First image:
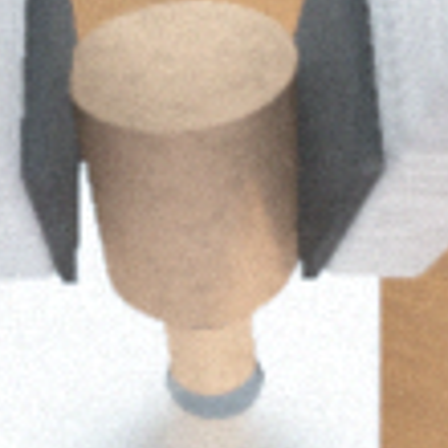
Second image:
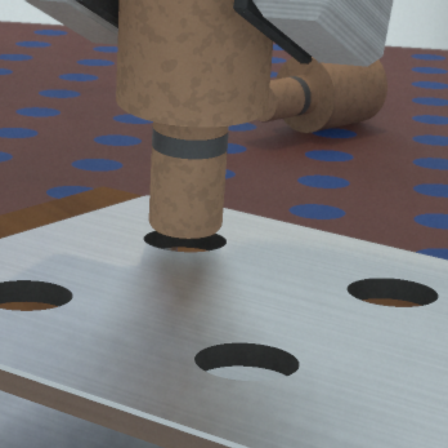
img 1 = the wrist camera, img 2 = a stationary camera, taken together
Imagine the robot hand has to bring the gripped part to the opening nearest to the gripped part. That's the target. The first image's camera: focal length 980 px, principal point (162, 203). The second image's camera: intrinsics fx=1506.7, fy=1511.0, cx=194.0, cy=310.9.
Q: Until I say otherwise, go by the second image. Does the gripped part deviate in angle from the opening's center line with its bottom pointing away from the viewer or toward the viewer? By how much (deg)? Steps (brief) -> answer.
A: If it were straight, the gripped part would be seen about 74° from end-on
It's seen about 67° from end-on
Its top leans 74 - 67 = 7° toward the viewer, so its bottom points away from the viewer
So: 7° away

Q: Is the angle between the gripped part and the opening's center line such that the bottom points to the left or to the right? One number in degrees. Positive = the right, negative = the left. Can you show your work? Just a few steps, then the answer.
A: Bottom at (185, 224)
30 mm back along its center line: (197, 13)
If it were straight, that would be at (194, 7)
The difference has a component of 2.6 px to the right
At about 7.55 px/mm, that's 2.6 / 7.55 = 0.3 mm
Its top leans asin(0.3 / 30) = 1° that way, so its bottom points to the left
So: -1

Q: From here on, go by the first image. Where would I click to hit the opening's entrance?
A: (214, 376)

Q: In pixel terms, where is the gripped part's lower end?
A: (212, 360)

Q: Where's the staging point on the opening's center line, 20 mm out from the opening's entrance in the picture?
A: (214, 270)

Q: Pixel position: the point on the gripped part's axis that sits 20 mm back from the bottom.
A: (199, 238)

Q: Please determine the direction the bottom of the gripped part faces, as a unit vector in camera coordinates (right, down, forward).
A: [0.10, 0.74, 0.66]

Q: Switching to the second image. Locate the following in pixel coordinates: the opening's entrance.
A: (185, 239)

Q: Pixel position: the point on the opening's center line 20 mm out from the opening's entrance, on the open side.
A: (191, 99)

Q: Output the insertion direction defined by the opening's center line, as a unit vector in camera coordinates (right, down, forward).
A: [-0.04, 0.94, 0.33]

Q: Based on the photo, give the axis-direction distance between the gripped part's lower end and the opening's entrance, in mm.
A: 2.4

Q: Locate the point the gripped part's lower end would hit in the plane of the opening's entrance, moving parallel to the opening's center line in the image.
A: (184, 241)

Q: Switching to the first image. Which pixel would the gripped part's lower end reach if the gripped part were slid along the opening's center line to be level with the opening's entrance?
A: (212, 372)
